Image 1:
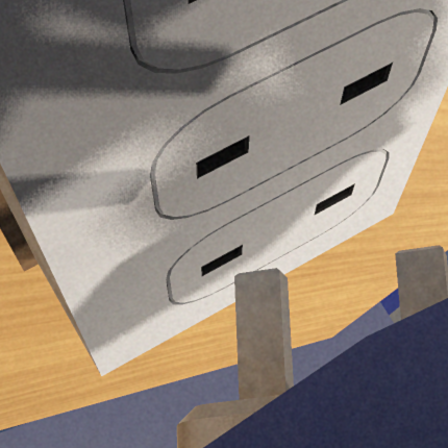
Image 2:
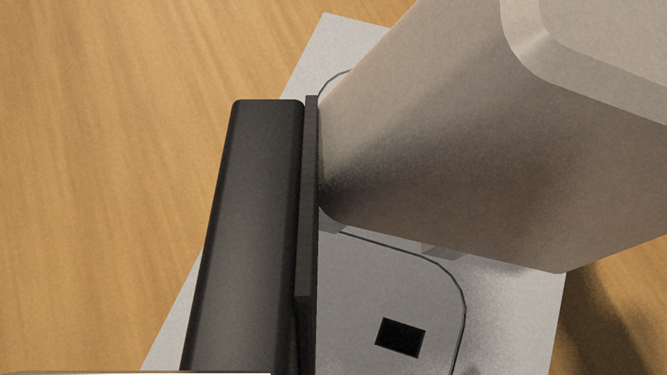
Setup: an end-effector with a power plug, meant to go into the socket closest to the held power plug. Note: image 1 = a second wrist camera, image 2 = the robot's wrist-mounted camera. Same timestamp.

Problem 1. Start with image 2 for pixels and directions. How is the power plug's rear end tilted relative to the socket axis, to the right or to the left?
Right

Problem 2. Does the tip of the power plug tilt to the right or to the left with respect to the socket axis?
Left

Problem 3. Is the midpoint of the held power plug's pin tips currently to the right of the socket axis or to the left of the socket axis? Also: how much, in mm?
5.0 mm right

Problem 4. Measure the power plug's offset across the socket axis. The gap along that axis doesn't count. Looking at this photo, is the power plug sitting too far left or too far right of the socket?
It's sitting too far right.

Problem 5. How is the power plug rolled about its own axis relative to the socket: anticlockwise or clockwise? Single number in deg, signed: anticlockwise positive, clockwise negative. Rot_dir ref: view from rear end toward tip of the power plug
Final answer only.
19

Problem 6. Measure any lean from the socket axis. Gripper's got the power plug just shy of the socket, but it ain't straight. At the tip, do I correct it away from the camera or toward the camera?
Toward

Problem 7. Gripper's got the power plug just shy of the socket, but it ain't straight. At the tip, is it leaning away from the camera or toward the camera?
Away

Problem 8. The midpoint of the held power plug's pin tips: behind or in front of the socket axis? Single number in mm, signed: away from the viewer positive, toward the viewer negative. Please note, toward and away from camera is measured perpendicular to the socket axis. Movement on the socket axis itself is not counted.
7.1

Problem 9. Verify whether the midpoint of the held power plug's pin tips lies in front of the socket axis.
No
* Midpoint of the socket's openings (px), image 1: (296, 119)
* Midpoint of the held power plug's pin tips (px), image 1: (339, 262)
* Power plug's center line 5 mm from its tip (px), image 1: (342, 298)
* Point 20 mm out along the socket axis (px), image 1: (377, 244)
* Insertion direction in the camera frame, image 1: [-0.53, -0.82, 0.22]
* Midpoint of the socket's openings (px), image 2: (339, 318)
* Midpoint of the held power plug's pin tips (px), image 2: (378, 233)
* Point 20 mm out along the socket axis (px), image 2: (342, 262)
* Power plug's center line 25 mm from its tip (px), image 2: (473, 174)
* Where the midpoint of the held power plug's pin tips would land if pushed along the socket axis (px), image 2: (371, 284)
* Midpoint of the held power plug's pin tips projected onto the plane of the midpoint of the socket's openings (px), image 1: (271, 155)
